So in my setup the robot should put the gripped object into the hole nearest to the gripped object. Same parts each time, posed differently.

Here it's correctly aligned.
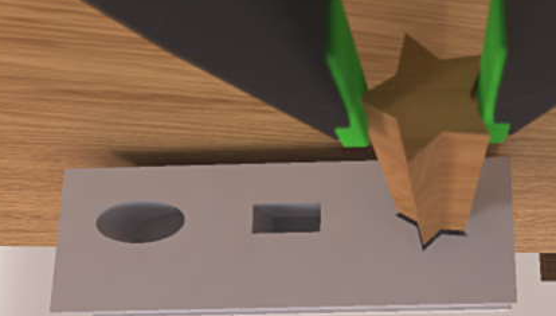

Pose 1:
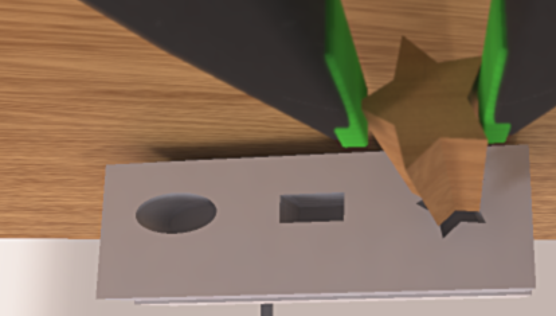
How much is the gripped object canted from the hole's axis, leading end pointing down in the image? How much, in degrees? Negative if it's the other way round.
-4
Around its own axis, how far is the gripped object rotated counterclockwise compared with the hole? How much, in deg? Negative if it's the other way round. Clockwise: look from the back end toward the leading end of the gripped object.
0
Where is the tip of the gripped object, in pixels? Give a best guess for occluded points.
[448, 191]
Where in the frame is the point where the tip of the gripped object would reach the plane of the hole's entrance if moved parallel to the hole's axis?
[449, 198]
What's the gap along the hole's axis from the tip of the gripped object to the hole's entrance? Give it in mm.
Unclear when looking along the axis: probably 0 to 15 mm. A side view would help.

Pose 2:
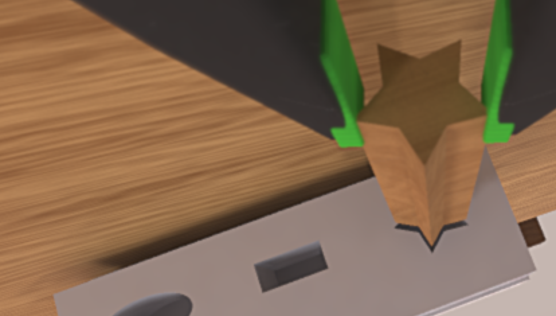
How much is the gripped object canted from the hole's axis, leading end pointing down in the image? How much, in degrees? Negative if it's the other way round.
0
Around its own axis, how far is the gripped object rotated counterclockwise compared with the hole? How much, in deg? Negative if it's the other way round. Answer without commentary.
0
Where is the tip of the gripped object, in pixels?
[430, 209]
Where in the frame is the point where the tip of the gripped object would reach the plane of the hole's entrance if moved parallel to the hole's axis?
[430, 215]
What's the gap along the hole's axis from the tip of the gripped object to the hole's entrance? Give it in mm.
Unclear when looking along the axis: probably 0 to 13 mm. A side view would help.

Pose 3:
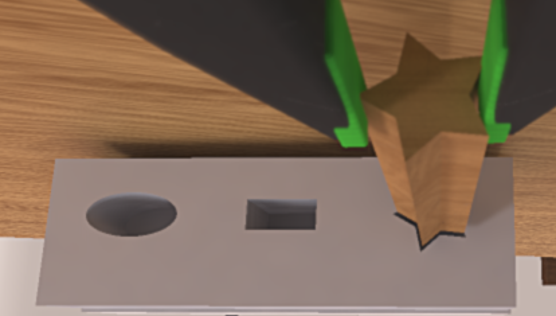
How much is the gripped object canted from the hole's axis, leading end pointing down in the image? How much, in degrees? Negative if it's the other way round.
0
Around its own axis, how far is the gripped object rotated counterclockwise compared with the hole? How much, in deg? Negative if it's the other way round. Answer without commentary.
0
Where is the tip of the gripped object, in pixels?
[434, 211]
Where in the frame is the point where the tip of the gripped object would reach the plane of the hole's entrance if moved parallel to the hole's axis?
[434, 212]
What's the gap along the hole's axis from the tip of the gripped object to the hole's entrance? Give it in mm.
Unclear when looking along the axis: probably 0 to 5 mm. A side view would help.

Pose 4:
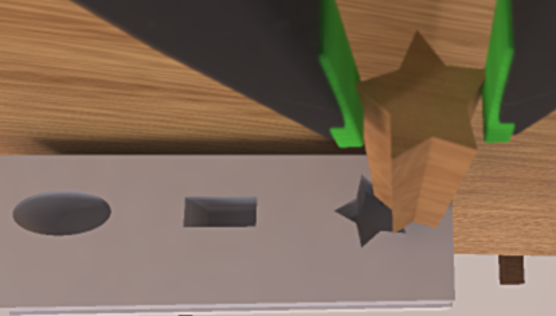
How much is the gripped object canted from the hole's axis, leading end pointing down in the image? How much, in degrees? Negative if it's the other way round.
-2
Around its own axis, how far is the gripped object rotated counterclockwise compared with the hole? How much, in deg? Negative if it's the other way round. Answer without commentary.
-11
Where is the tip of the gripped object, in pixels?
[410, 201]
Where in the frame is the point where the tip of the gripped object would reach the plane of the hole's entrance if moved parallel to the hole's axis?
[410, 206]
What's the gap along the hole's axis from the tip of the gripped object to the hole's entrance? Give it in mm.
Unclear when looking along the axis: probably 0 to 9 mm. A side view would help.

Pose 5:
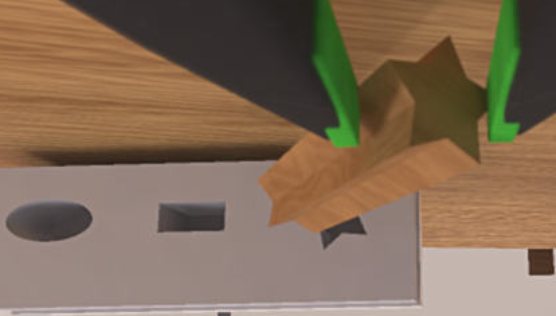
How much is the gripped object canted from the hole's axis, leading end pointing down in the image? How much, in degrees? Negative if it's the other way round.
0
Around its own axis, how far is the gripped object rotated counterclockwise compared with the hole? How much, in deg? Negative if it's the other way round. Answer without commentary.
-21
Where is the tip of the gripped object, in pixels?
[294, 198]
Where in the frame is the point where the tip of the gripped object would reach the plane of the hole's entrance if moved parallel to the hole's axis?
[312, 213]
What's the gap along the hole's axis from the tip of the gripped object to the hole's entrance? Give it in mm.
26.1 mm
